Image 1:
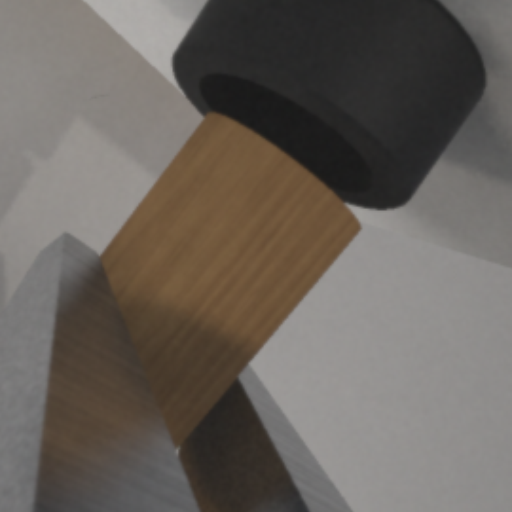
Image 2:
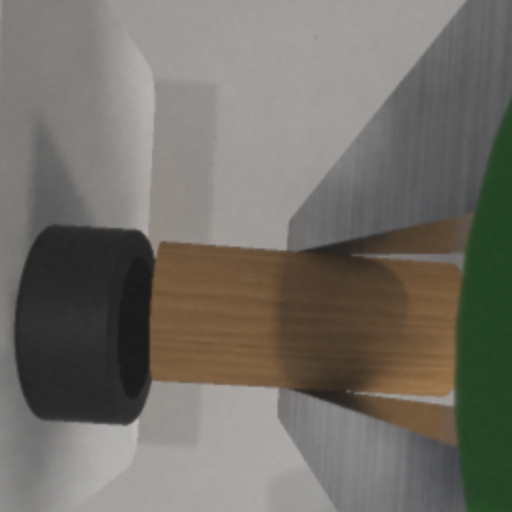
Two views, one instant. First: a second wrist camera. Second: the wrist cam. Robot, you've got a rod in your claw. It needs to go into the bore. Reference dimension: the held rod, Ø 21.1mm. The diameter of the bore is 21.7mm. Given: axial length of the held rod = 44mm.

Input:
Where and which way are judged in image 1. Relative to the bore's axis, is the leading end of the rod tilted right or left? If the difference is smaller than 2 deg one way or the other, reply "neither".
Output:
right
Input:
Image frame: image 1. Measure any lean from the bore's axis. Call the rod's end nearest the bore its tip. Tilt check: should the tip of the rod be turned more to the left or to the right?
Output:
left
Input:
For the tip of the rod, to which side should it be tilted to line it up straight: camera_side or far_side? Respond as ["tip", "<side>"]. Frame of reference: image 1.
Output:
["tip", "far_side"]
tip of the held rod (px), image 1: (282, 172)
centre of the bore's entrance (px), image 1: (283, 135)
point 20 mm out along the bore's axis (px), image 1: (179, 290)
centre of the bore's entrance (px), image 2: (137, 328)
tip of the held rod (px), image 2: (158, 311)
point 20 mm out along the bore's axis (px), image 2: (270, 336)
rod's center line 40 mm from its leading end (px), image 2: (417, 328)
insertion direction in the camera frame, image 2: [-1.00, -0.06, 0.02]
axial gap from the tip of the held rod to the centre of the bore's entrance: 3 mm
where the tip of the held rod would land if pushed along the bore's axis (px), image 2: (138, 310)
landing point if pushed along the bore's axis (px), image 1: (297, 150)
